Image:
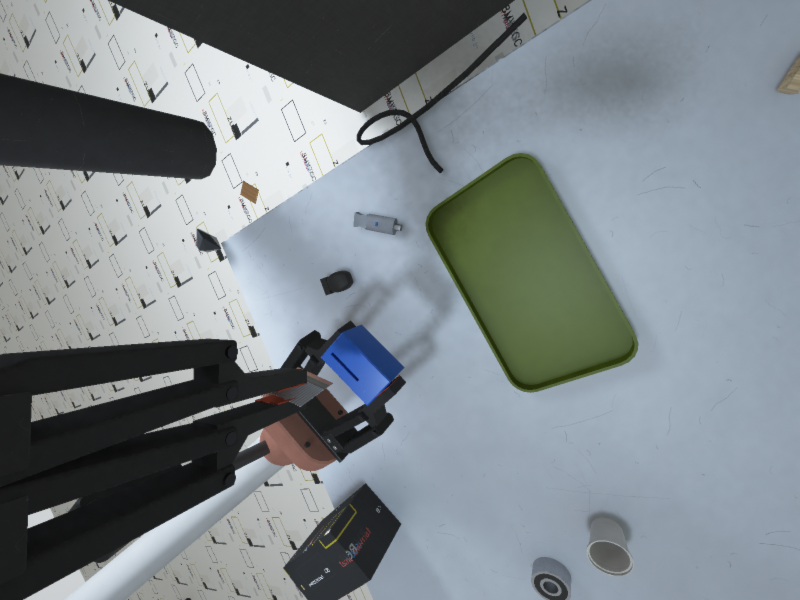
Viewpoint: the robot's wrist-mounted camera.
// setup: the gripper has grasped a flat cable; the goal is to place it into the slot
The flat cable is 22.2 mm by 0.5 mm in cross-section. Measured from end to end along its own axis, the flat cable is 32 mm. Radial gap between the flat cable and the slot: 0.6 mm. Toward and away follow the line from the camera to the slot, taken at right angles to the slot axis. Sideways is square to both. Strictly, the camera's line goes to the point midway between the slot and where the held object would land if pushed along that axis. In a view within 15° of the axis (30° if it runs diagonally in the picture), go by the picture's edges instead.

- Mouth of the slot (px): (344, 366)
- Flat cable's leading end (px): (315, 375)
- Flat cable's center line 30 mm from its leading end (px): (282, 394)
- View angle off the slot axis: 28.8 degrees
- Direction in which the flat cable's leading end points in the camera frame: [0.27, -0.10, 0.96]
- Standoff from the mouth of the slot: 27 mm
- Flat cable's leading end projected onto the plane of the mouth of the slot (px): (336, 362)
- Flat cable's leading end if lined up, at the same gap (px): (323, 380)
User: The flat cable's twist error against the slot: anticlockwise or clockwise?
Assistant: The twist error is anticlockwise.
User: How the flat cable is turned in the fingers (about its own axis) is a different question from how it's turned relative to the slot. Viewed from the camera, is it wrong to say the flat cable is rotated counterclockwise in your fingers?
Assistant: Yes
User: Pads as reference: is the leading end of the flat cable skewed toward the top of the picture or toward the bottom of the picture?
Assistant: Up
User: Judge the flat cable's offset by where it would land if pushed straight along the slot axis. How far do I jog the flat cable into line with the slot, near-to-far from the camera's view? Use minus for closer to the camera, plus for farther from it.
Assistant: -3 mm
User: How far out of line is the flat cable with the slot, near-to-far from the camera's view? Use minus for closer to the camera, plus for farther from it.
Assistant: +3 mm
